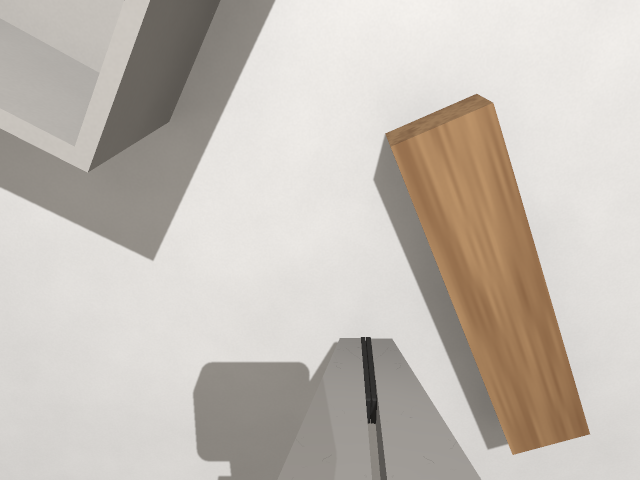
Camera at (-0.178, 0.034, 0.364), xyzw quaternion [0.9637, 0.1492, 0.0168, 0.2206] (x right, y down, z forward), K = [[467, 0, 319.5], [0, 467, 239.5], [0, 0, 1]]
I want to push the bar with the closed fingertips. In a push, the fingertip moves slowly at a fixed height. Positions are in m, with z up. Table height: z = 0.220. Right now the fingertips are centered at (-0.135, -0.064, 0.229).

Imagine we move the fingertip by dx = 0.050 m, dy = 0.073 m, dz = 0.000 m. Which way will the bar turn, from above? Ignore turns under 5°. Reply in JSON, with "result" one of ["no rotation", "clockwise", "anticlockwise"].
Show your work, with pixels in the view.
The push goes from (365, 347) to (602, 206).
In the view, it goes mostly right.
The center of mass is at (497, 297).
The push's line passes above the center of mass.
Pushing right, above the center of mass, turns it clockwise.
Answer: {"result": "clockwise"}
